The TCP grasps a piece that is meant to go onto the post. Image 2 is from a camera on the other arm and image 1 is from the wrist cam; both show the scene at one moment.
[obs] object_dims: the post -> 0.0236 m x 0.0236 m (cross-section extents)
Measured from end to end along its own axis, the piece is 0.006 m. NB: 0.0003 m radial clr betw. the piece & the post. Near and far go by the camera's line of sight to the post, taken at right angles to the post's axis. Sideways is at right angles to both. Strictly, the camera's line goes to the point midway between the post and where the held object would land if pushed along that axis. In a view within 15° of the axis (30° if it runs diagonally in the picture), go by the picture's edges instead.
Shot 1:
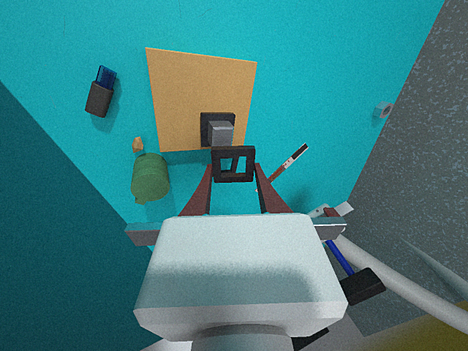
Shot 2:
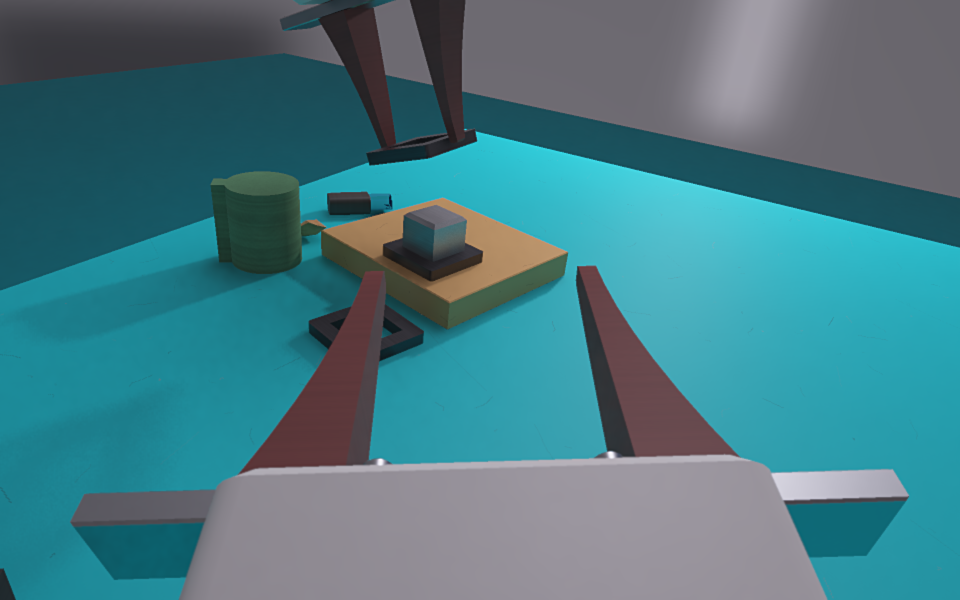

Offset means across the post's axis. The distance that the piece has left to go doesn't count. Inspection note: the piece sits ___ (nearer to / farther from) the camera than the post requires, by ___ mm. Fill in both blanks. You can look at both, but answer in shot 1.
Farther from, 8.6 mm
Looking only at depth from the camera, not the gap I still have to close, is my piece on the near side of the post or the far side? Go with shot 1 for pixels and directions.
It's on the far side.
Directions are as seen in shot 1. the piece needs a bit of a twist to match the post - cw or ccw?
cw
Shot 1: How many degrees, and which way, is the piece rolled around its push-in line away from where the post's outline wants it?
8° counterclockwise.
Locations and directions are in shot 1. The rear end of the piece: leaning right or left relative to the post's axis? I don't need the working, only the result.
Left
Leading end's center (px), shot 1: x=233, y=163
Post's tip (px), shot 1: x=223, y=138
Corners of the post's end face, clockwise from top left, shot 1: x=215, y=129, x=232, y=129, x=230, y=145, x=214, y=146
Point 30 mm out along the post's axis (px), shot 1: x=233, y=151
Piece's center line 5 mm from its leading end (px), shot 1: x=233, y=166
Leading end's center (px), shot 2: x=423, y=153
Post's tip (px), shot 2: x=435, y=214
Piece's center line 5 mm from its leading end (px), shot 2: x=421, y=143
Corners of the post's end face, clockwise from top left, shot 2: x=409, y=212, x=436, y=204, x=462, y=216, x=434, y=224
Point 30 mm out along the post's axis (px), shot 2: x=439, y=158
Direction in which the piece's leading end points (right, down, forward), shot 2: [0.20, 0.92, 0.33]
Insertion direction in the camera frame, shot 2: [-0.10, 0.87, 0.48]
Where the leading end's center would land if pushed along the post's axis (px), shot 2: x=420, y=218
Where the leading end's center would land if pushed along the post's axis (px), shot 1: x=222, y=147
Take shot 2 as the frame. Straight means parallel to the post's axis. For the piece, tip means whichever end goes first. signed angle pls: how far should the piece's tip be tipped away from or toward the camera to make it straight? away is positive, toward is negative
+11°
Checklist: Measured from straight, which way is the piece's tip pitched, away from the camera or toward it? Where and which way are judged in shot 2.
The tip is pitched 11° toward the camera.
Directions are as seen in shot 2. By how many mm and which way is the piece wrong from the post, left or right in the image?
7.7 mm left
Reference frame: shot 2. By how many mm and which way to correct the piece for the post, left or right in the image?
7.7 mm right
